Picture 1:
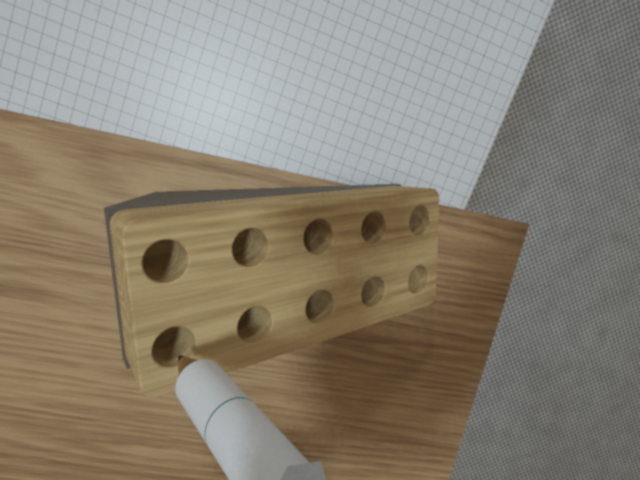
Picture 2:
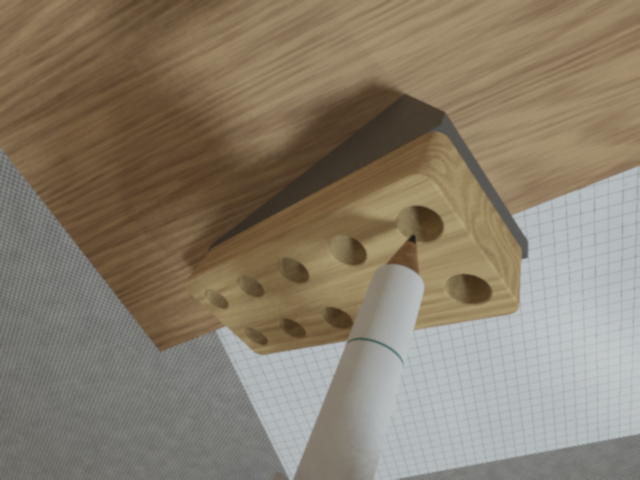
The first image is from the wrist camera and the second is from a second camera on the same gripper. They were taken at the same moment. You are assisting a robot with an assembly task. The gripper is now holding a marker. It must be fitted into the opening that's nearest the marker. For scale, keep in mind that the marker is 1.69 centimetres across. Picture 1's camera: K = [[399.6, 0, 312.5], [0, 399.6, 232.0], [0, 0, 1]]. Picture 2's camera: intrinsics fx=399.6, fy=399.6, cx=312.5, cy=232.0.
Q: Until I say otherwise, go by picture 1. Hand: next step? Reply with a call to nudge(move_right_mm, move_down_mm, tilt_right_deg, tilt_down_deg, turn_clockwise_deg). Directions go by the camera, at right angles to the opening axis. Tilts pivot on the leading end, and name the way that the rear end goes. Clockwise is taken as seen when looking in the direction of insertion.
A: nudge(0.1, -1.0, -1, 1, 0)
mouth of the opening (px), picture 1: [174, 347]
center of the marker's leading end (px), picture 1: [179, 357]
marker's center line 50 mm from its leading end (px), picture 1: [229, 420]
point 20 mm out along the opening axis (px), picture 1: [189, 367]
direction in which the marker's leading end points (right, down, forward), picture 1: [-0.57, -0.13, 0.81]
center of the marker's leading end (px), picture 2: [413, 236]
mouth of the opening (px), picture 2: [418, 225]
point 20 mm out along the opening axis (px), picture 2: [407, 260]
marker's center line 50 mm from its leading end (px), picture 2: [375, 350]
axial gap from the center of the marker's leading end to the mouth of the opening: 8 mm
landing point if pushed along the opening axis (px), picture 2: [417, 223]
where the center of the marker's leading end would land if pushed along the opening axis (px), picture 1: [174, 349]
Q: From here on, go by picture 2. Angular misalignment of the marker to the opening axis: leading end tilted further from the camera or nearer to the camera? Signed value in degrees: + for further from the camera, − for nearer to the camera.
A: -1
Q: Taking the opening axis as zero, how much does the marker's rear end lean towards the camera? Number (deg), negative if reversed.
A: -1
